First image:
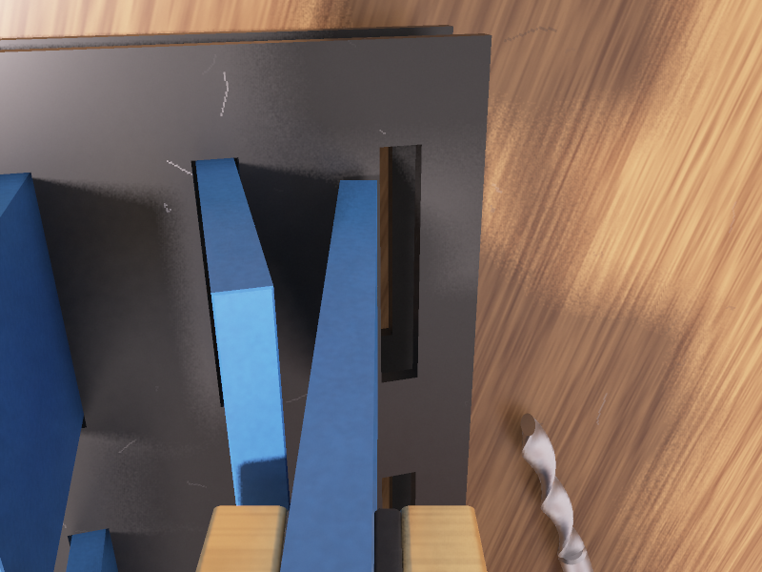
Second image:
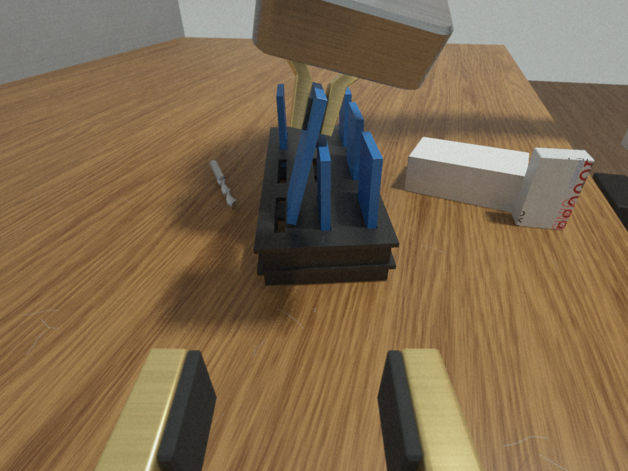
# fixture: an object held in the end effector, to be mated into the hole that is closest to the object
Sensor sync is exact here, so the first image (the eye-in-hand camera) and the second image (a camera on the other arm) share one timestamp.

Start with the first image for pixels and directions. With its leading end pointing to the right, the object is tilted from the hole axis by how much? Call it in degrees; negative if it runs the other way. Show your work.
Leading end at (360, 299)
50 mm back along its center line: (346, 553)
If it were straight, that would be at (483, 519)
The difference has a component of 132.6 px to the left
At about 10.25 px/mm, that's 132.6 / 10.25 = 12.9 mm
Its rear end leans asin(12.9 / 50) = 15° that way, so its leading end points to the right
So: 15

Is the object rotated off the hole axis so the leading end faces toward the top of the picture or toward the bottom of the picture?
up

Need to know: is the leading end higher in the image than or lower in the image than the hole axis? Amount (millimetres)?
3.2 mm lower
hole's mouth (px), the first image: (400, 271)
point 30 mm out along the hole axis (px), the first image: (469, 366)
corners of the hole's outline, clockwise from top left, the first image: (379, 147), (421, 144), (417, 377), (381, 382)
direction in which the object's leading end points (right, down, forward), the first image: [0.00, -0.46, 0.89]
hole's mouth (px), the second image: (280, 213)
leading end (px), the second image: (291, 208)
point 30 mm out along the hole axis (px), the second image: (276, 169)
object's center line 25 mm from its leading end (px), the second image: (300, 171)
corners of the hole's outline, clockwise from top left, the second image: (276, 197), (285, 197), (284, 232), (273, 232)
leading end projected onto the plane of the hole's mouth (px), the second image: (291, 210)
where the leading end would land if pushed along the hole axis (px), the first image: (357, 294)

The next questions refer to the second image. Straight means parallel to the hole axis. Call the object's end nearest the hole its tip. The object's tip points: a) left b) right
a

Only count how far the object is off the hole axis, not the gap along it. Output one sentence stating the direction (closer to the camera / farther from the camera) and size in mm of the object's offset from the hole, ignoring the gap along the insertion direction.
The object is 2.8 mm farther from the camera.
